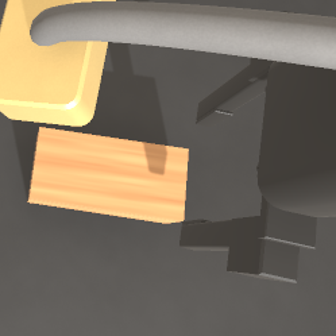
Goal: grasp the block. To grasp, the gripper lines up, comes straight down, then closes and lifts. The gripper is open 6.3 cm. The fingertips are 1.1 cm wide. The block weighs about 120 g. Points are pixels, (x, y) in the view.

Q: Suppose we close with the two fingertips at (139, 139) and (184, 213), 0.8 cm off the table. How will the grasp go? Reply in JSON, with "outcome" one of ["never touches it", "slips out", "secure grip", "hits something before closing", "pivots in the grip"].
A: {"outcome": "slips out"}
